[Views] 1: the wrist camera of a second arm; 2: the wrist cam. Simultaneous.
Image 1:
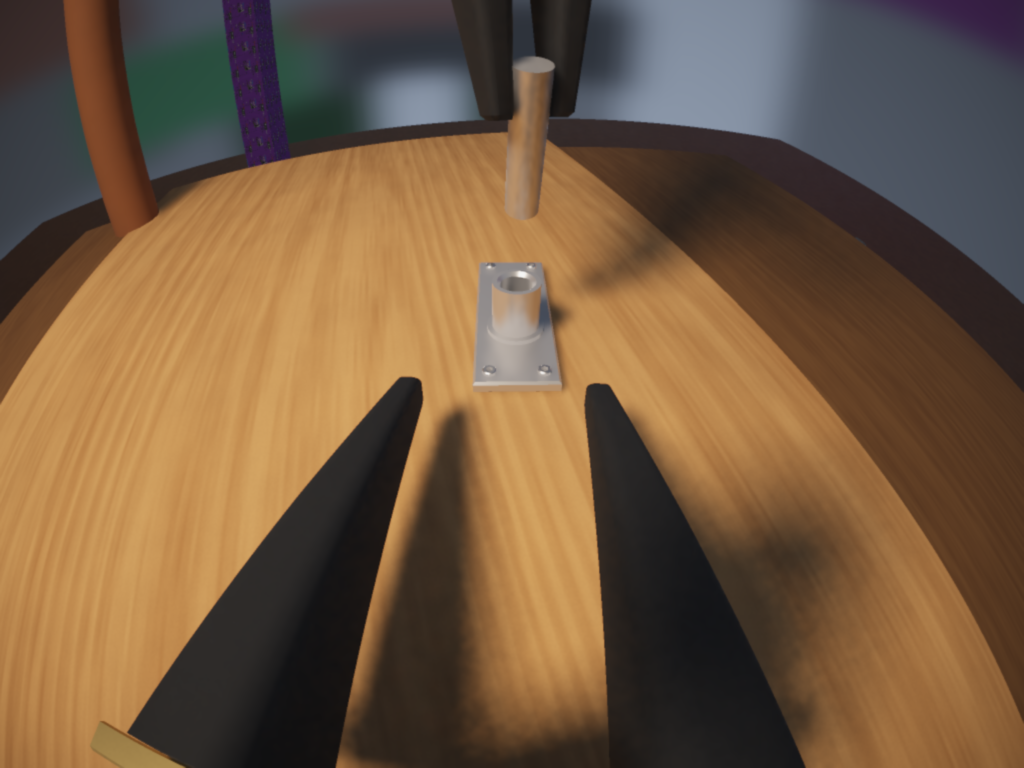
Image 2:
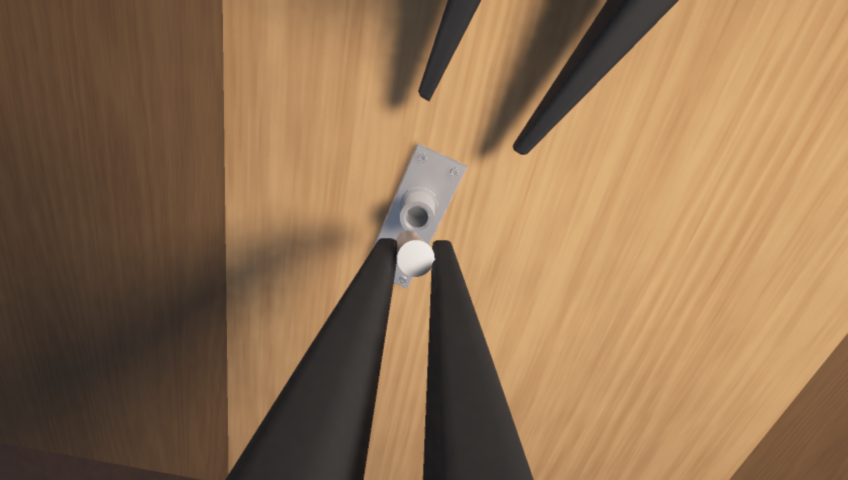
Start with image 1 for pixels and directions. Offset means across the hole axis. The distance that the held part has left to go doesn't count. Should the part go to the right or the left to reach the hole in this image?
The left

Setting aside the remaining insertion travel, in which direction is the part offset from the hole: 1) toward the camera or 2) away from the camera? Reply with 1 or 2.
2

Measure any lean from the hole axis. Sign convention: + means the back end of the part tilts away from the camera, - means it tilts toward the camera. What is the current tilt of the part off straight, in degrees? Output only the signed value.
-19

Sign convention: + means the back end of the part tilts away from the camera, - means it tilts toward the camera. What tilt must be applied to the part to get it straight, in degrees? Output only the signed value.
+19

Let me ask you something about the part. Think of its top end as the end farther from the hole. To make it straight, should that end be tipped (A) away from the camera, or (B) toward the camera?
A

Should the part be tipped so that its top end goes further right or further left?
left
